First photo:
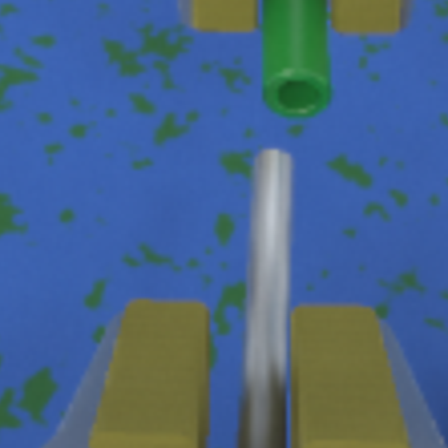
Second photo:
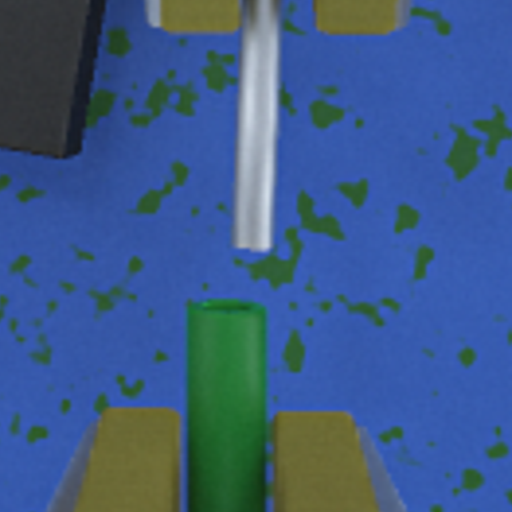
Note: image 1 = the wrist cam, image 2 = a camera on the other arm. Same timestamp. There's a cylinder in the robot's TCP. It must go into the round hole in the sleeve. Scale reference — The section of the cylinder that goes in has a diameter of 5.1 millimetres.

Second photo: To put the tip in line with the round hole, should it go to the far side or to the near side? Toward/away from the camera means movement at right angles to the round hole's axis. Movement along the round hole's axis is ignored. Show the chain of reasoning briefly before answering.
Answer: The second photo: tip at (252,245), round hole at (226,305)
The first photo: tip at (273,163), round hole at (297,96)
Let g be the gap along the axis, d the offset away from the second photo's camera, and s the offset to the right in the second photo
s ≈ 2.9 mm
In the second photo it looks 6.8 mm out along the axis: 0.98 g + 0.19 d = 6.8
In the first photo it looks 8.1 mm out along the axis: 0.73 g + 0.68 d - 0.04 s = 8.1
Solving: g = 5.8 mm, d = 5.9 mm
Answer: Near side
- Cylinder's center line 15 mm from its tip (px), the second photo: (257,118)
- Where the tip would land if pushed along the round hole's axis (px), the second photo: (252,296)
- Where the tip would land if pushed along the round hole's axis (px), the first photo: (273,127)
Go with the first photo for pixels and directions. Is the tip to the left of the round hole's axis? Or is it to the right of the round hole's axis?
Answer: Left
